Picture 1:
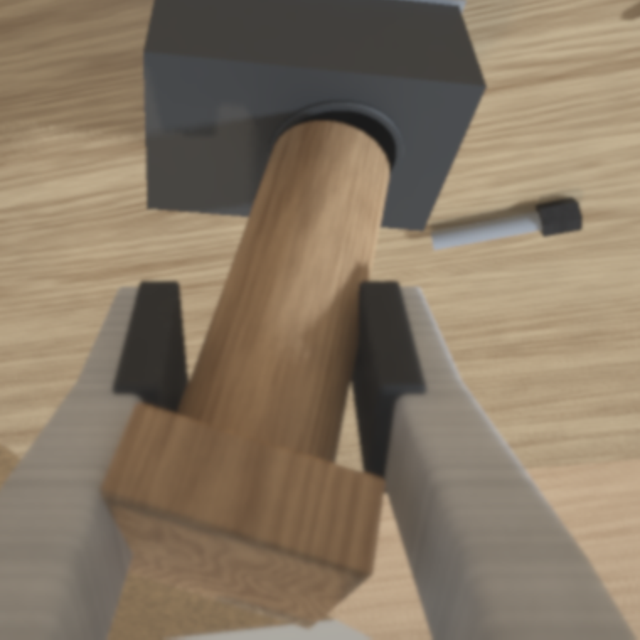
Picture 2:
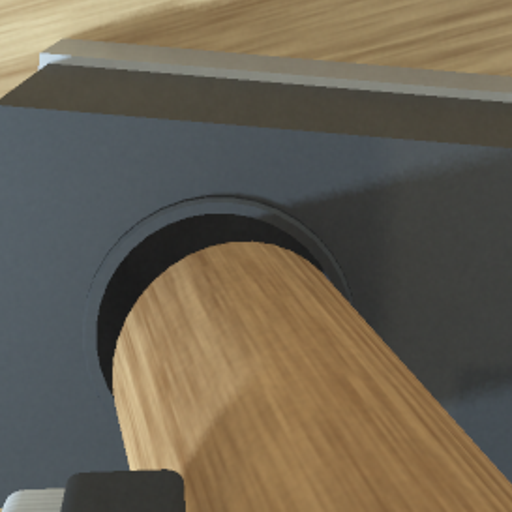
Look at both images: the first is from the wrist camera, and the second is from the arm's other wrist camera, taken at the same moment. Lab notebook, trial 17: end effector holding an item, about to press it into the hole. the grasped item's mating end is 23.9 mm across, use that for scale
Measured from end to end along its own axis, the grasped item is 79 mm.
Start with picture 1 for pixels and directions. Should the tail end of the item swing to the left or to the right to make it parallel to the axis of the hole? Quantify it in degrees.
Right, 14 degrees

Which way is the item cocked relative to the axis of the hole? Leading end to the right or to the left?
Right

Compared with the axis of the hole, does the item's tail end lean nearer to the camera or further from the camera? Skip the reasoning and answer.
Nearer

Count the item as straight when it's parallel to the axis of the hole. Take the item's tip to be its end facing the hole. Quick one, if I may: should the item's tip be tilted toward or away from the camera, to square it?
Toward

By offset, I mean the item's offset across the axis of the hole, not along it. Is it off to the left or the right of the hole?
left

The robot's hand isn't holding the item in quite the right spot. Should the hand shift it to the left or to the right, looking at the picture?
It should shift it to the right.

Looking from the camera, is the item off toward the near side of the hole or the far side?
Near side

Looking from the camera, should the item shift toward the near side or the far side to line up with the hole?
Far side
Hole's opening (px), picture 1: (335, 158)
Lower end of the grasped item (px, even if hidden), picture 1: (330, 163)
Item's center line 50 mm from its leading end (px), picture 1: (272, 375)
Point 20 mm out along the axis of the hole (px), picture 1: (342, 231)
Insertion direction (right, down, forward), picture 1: [0.00, -0.75, 0.66]
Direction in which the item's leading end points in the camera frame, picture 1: [0.24, -0.73, 0.65]
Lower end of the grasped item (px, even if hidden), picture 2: (231, 355)
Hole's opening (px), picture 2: (219, 335)
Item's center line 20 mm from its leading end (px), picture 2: (289, 465)
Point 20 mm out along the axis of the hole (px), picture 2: (213, 440)
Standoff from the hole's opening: 3 mm
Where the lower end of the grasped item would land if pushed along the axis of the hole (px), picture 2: (232, 344)
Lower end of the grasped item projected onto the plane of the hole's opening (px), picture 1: (330, 154)

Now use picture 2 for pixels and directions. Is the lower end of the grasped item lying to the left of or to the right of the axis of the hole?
Right

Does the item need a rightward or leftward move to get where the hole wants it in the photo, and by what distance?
Leftward, 1 mm
